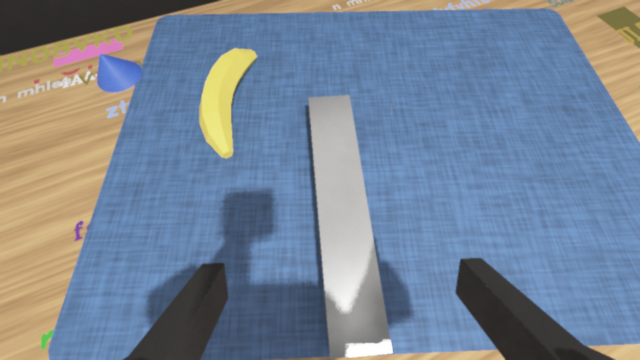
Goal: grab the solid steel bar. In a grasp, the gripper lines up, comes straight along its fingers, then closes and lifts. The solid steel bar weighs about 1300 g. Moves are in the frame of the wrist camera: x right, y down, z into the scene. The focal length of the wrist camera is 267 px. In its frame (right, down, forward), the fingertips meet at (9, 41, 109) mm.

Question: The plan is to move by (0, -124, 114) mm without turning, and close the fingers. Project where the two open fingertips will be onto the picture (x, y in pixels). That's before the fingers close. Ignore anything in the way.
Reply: (274, 81) and (388, 80)

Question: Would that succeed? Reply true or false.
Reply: false

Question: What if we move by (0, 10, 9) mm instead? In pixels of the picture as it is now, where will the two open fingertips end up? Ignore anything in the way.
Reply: (233, 294) and (446, 290)

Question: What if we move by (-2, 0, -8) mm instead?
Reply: (215, 289) and (464, 283)

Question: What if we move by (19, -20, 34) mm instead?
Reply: (284, 220) and (461, 217)

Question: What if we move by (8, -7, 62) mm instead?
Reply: (272, 234) and (419, 231)
